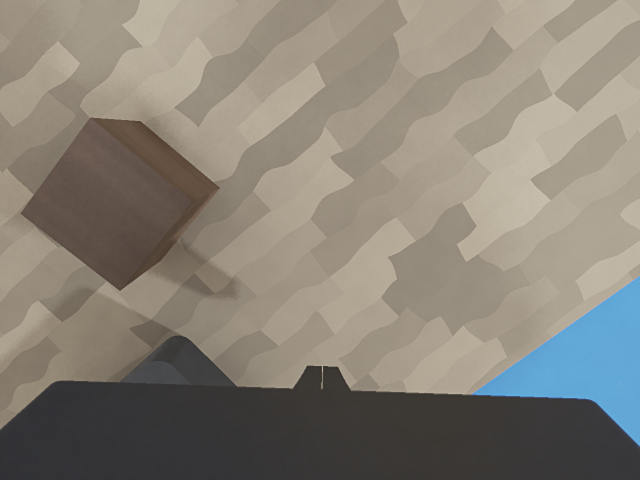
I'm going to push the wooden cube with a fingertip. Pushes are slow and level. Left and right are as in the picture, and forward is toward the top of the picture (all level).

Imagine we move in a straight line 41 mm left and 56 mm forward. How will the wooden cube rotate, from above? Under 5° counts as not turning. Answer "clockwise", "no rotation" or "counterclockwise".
counterclockwise
